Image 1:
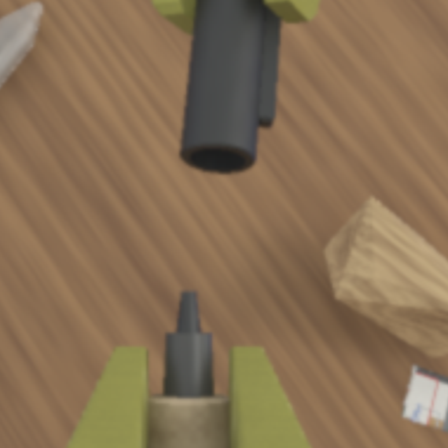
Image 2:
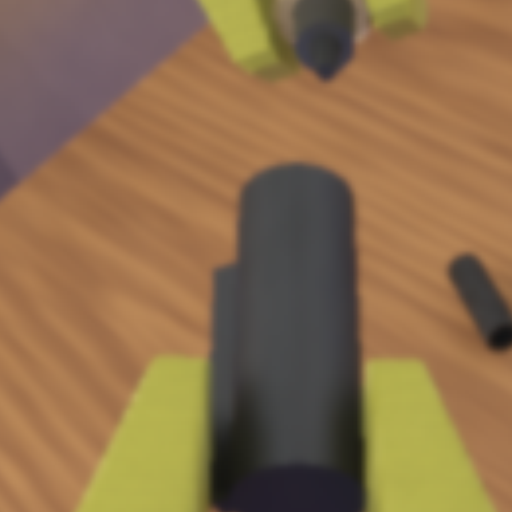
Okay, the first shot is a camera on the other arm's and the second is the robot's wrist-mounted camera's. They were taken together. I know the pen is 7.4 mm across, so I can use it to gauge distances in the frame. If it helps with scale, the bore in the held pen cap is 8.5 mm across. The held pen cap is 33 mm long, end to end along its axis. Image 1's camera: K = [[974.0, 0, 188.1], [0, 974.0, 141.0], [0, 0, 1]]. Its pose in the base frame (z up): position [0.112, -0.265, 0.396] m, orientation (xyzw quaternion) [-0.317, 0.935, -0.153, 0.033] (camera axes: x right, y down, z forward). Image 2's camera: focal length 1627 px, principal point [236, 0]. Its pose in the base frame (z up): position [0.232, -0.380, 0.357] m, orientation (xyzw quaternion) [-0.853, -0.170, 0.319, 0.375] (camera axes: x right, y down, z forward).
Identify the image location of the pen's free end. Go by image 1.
[188, 291]
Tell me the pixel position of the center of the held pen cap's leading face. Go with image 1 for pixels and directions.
[217, 160]
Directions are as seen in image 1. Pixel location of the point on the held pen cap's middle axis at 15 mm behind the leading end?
[225, 71]
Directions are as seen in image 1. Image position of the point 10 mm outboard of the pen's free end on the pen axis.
[188, 222]
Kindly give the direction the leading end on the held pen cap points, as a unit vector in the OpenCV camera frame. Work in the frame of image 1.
[-0.09, 0.91, -0.40]
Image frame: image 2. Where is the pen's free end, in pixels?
[326, 73]
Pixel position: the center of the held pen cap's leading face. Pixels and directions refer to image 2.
[296, 200]
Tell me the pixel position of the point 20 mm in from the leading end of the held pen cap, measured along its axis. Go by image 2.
[297, 368]
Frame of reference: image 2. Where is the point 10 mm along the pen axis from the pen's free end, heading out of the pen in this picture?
[327, 119]
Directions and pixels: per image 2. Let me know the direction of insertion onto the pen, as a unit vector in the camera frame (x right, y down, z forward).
[0.03, -0.44, 0.90]
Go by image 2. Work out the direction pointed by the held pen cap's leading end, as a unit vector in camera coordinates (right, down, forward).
[0.02, -0.66, 0.75]
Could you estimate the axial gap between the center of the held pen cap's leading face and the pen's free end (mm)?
19.5 mm
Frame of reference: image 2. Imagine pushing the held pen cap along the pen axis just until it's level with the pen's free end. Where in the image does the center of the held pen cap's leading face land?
[296, 102]
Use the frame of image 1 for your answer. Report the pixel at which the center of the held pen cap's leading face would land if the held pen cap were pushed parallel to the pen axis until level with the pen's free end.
[218, 291]
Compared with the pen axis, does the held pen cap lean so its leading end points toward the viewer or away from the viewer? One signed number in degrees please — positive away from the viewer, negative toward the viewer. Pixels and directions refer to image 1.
-15
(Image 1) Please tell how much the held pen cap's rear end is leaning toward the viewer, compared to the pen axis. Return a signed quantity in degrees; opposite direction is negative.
-15
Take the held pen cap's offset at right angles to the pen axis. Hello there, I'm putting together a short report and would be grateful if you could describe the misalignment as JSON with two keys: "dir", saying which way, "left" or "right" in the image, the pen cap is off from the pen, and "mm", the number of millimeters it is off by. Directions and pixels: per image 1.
{"dir": "right", "mm": 4.3}
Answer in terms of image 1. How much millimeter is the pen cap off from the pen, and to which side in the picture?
4.3 mm to the right
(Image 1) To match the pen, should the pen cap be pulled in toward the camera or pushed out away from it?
Pulled in
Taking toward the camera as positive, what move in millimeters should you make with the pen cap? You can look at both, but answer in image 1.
2.3 mm
